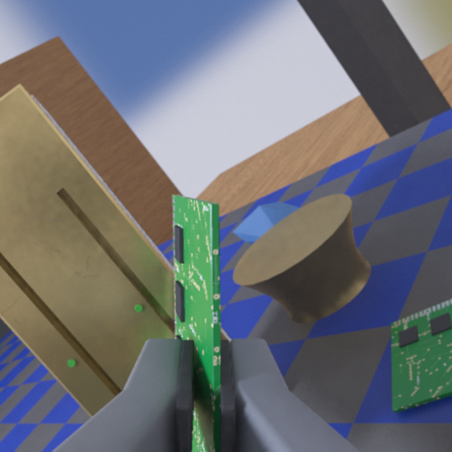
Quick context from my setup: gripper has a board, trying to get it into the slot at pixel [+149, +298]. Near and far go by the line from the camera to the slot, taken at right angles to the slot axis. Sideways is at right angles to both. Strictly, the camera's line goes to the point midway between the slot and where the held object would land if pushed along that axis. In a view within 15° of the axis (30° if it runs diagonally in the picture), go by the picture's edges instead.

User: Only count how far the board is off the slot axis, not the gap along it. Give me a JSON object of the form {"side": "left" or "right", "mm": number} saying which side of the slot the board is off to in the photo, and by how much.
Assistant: {"side": "right", "mm": 3.2}

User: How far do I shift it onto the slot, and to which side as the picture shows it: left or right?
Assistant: 3.2 mm to the left

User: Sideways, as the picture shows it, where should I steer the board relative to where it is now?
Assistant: Further left

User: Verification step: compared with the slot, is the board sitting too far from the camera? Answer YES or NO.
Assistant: YES

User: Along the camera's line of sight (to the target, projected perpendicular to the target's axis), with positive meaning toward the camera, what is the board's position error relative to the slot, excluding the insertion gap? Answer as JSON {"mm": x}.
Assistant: {"mm": -11.2}

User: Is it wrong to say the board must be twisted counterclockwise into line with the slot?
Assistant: No
